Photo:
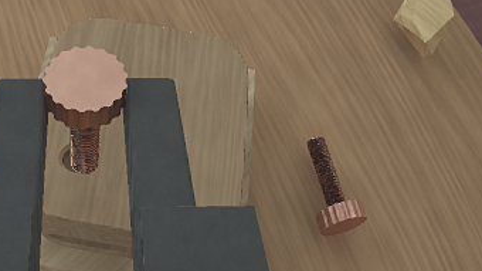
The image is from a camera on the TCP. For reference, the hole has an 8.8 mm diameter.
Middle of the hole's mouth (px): x=76, y=158
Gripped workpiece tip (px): x=85, y=163
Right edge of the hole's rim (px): x=90, y=157
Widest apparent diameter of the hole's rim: 28 px
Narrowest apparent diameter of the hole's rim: 25 px
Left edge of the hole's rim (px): x=62, y=158
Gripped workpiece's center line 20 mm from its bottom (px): x=85, y=121
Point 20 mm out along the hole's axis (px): x=75, y=126
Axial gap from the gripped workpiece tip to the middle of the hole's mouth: 18.7 mm
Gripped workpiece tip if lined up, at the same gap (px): x=75, y=128
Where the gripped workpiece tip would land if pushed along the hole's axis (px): x=85, y=190

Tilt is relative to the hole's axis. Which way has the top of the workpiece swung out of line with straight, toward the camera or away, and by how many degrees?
Away from the camera, 5°

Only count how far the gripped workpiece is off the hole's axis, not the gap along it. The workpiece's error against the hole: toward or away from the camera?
Toward
